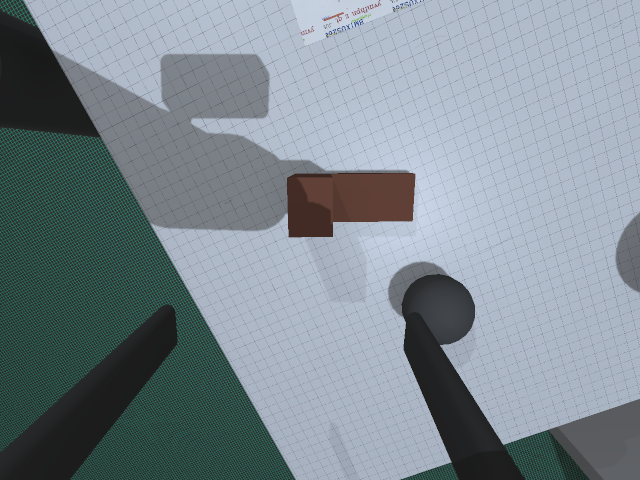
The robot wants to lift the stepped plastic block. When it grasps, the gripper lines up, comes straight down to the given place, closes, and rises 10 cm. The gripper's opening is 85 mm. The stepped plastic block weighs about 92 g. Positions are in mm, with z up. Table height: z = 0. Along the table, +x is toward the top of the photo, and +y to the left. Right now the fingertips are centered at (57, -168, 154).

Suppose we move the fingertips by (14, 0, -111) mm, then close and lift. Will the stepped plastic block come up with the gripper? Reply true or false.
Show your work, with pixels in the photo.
Open fingertips: (243, 229) and (366, 233)
Their height above the table: 43 mm
Way in: clear.
The fingers overlap it by 24 mm from their tips.
Width at the pads: 27 mm
Once gripped, the pads press on it head-on.
Weight: about 92 g
Center of mass: (333, 199), 23 mm horizontally from the middle of where it's gripped
The pads can hold that.
Answer: true
